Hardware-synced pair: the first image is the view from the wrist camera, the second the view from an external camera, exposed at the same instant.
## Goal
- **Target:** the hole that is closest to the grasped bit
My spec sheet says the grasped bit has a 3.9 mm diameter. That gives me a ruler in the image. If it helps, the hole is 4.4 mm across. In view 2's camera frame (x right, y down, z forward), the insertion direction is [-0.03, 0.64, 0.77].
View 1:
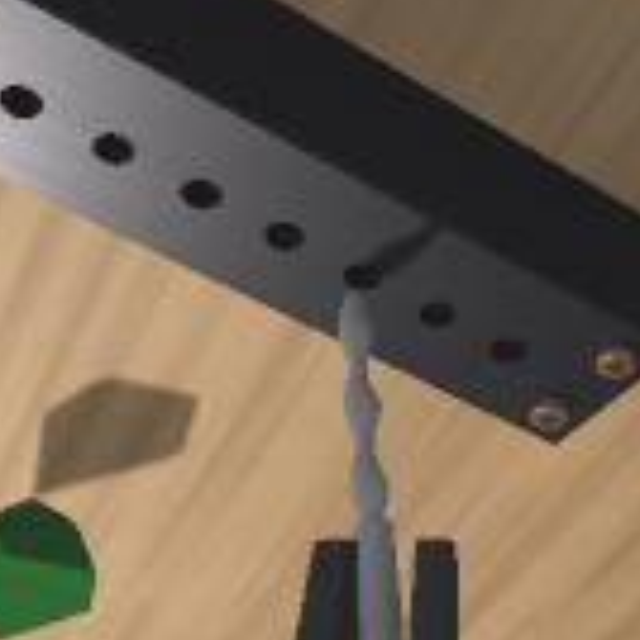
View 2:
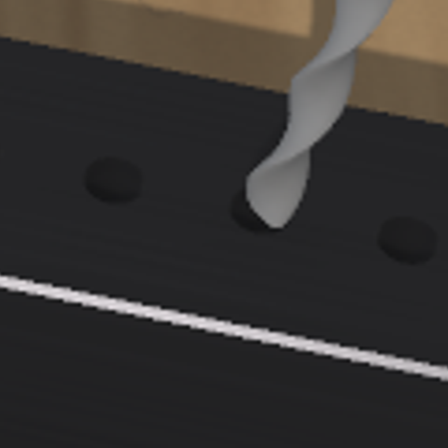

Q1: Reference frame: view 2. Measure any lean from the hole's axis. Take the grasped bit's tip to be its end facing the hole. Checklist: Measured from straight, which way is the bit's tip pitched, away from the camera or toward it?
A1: The tip is pitched 3° toward the camera.
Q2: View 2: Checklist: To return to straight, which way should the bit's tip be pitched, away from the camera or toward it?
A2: The tip should be pitched 3° away from the camera.
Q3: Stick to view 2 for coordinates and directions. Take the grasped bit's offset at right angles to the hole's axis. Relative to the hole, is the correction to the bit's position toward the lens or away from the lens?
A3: Away from the lens
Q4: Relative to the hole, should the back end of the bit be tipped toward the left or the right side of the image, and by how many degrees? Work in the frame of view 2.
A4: Toward the left side, 8 degrees
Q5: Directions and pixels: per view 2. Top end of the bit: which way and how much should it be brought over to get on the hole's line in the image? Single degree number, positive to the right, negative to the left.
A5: -8°
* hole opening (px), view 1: (363, 276)
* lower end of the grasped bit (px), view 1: (353, 301)
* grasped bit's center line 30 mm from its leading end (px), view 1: (374, 545)
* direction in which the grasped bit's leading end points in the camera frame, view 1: [-0.14, -0.68, 0.72]
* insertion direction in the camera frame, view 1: [0.00, -0.64, 0.77]
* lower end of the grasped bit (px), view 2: (265, 208)
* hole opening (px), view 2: (260, 210)
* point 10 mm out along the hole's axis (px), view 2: (283, 111)
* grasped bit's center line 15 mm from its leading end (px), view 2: (334, 57)
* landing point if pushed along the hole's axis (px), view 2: (259, 230)
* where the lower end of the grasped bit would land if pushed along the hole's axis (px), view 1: (355, 286)
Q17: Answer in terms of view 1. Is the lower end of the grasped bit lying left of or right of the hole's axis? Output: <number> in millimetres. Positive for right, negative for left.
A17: -1
